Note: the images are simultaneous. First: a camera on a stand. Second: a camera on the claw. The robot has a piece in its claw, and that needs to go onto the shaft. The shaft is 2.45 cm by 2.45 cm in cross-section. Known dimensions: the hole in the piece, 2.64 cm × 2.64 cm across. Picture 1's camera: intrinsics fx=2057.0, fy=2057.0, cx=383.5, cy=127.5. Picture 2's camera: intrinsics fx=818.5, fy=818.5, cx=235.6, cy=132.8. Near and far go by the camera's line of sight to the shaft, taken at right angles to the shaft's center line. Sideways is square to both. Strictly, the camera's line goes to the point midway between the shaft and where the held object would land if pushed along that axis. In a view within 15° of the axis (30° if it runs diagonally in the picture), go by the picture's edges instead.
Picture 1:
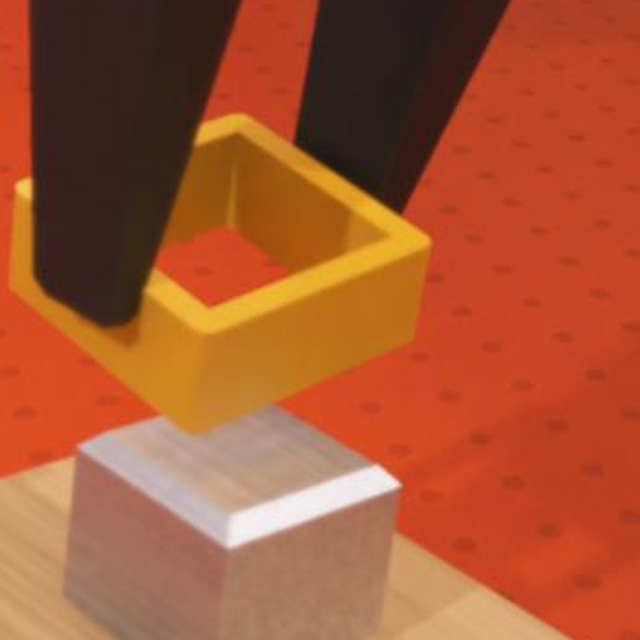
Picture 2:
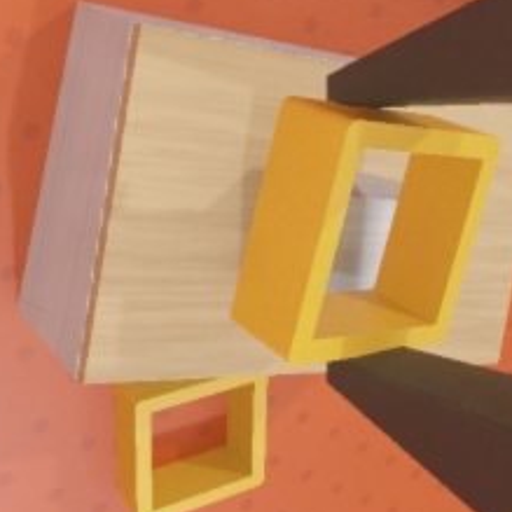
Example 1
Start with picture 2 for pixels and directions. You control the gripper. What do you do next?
Swing the piece's back end 5° up in the image and 10° toward the camera, pivoting on its leading end. Shift the piece 4.6 mm down in the image and 18.0 mm away from the camera. Then slide it straight on.
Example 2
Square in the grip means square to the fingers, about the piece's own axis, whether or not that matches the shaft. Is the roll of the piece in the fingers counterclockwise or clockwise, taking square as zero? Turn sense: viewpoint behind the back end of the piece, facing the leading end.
Clockwise
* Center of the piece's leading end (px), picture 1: [211, 312]
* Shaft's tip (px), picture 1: [241, 449]
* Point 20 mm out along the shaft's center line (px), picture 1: [263, 274]
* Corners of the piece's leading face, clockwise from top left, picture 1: [2, 284], [229, 204], [418, 339], [191, 441]
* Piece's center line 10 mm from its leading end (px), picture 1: [221, 238]
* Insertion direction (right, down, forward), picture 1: [-0.13, 0.94, 0.31]
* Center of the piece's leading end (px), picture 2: [337, 212]
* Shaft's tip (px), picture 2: [377, 259]
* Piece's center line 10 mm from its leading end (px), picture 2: [385, 236]
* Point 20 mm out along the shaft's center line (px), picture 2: [464, 295]
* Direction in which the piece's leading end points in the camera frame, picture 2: [-0.59, -0.27, 0.76]
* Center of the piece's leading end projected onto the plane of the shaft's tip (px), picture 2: [309, 201]
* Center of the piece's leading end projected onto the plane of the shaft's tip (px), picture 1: [205, 371]
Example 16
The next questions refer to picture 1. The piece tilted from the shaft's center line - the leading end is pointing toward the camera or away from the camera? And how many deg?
11° away
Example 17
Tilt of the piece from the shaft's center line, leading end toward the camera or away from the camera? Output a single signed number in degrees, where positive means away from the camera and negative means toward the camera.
+11
